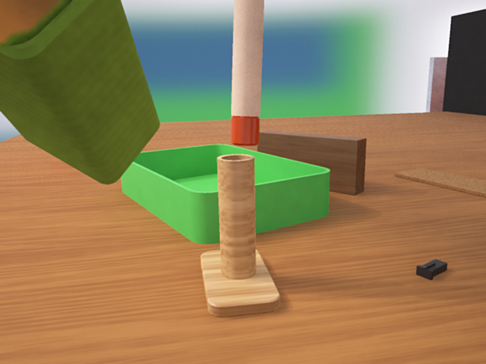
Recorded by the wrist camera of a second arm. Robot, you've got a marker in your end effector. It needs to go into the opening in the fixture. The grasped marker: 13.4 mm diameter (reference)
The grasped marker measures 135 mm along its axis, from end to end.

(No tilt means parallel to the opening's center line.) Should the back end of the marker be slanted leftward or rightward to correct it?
It should be slanted leftward.
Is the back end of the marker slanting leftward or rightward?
It slants rightward.
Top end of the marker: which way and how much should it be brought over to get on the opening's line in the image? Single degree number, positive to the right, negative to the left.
-3°
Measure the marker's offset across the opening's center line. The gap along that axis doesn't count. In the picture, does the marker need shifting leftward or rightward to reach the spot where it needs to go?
It needs shifting leftward.
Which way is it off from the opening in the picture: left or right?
Right
